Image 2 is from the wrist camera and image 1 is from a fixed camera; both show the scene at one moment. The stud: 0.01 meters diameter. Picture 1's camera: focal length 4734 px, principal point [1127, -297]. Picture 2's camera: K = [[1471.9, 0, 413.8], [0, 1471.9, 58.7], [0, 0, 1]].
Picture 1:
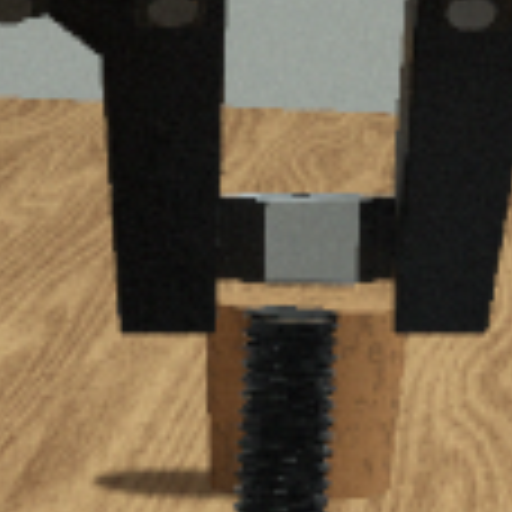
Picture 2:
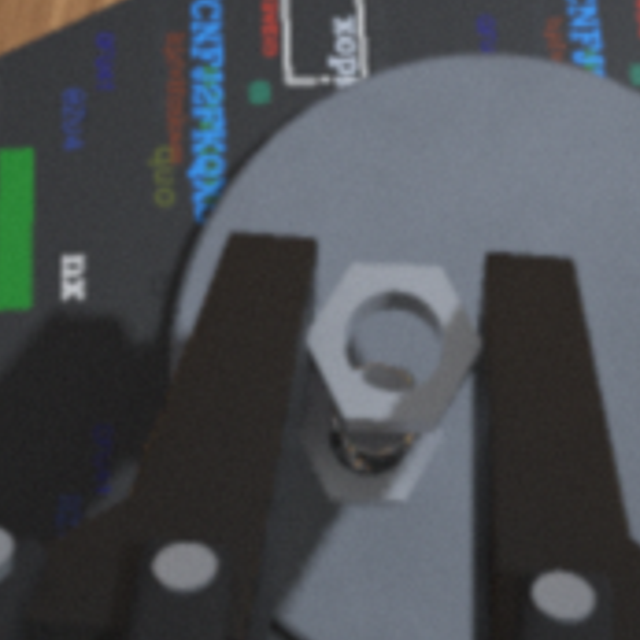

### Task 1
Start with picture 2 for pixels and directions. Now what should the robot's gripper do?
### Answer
Tilt the held hex nut's back end 3° down in the image, pivoting on its bottom. Move the held hex nut 2 mm left and 5 mm down in the image. Then push it straight on.
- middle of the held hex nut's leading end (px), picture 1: [305, 279]
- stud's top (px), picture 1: [292, 311]
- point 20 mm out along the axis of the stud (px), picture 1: [303, 113]
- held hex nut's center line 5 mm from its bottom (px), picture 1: [306, 230]
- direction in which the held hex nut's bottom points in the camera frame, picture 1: [-0.01, 1.00, -0.06]
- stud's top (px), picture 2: [376, 408]
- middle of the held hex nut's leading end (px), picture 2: [392, 357]
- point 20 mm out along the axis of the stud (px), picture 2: [382, 382]
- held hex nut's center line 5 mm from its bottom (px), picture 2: [393, 347]
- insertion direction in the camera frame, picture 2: [-0.05, 0.34, 0.94]
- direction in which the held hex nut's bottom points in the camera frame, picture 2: [-0.03, 0.39, 0.92]
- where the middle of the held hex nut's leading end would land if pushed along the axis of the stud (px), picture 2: [391, 361]
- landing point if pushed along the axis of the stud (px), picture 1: [304, 305]
